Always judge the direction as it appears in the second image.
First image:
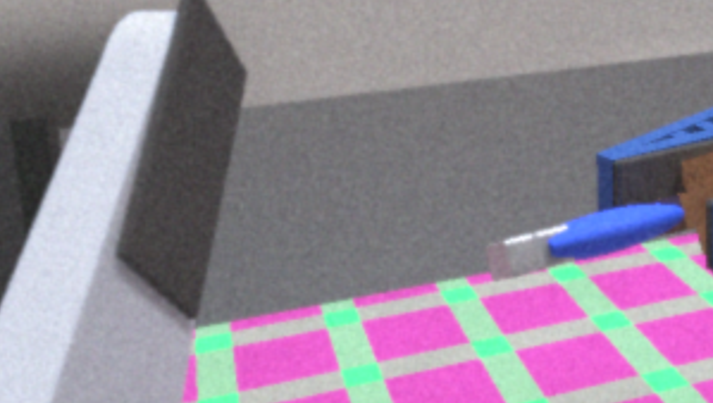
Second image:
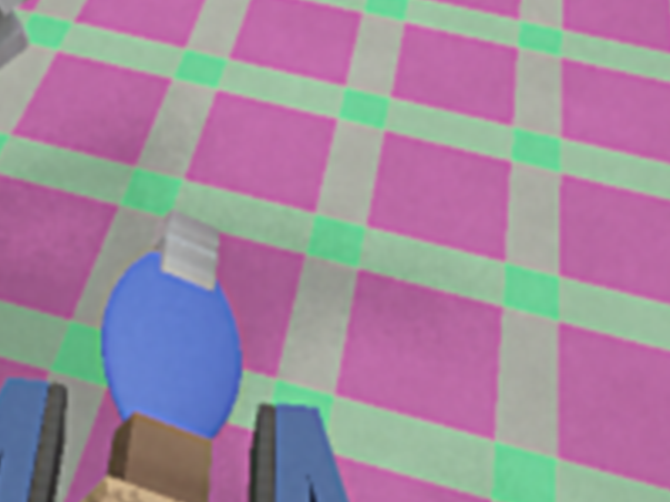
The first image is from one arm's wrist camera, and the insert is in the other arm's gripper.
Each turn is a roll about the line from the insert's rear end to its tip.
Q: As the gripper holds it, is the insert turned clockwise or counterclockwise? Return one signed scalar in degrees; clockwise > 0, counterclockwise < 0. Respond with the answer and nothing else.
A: 25
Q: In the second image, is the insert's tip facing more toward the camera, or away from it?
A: away
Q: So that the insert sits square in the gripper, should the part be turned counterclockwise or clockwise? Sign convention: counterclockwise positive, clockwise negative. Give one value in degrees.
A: 25
